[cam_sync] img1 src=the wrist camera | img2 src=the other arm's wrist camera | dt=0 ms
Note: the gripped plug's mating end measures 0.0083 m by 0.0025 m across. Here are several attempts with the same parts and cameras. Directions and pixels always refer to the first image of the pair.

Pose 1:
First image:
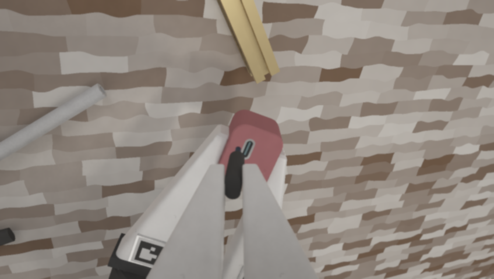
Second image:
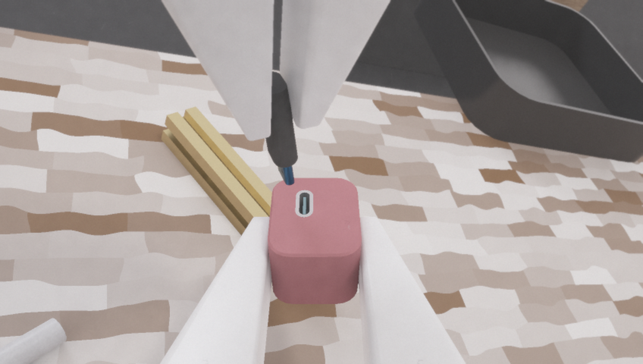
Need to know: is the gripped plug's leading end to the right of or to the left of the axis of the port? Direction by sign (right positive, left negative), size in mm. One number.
-4.1

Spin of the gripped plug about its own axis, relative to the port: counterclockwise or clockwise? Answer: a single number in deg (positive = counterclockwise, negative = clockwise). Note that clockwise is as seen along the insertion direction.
21

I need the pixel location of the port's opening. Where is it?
[247, 149]

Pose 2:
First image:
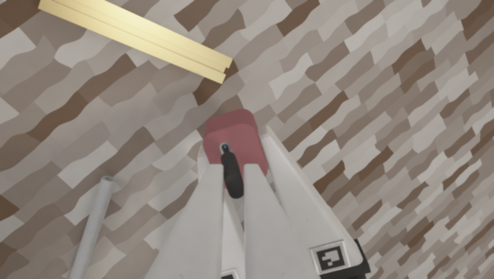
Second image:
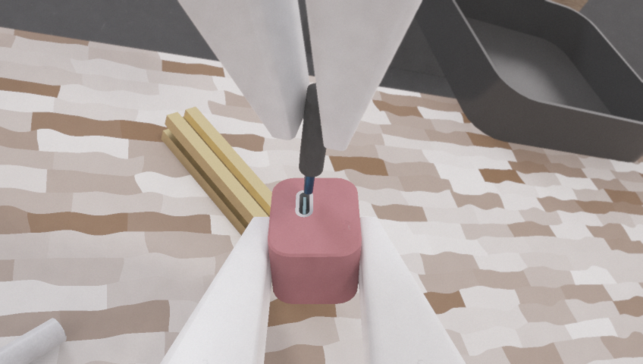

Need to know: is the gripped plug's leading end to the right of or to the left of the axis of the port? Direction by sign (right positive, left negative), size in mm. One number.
0.7

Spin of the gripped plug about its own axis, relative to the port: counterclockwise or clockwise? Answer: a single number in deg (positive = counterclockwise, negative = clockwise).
-1

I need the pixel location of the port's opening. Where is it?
[227, 152]

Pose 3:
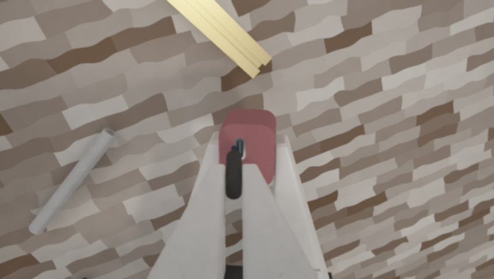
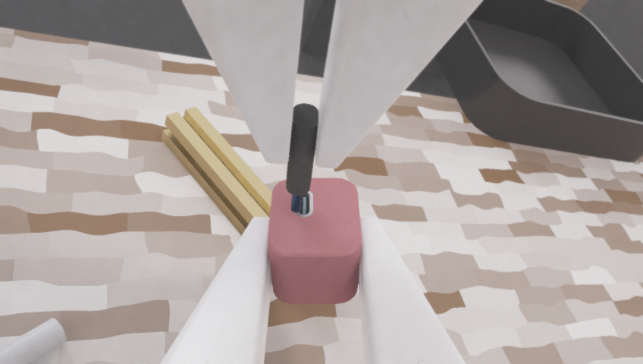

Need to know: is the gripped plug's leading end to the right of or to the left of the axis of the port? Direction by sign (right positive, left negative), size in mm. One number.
-1.8

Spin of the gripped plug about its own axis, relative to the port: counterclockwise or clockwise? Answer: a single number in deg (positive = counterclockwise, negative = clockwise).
0

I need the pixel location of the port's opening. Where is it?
[239, 148]

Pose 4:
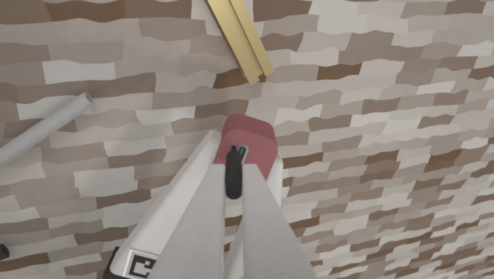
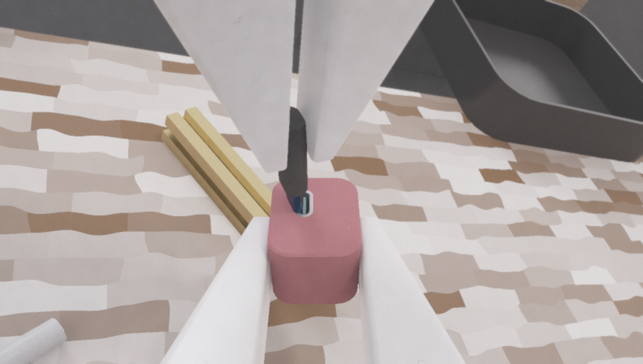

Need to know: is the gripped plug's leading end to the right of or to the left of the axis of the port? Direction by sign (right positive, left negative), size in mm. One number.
-2.7

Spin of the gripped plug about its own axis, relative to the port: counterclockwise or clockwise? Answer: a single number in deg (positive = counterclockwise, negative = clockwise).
21

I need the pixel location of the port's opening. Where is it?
[240, 155]
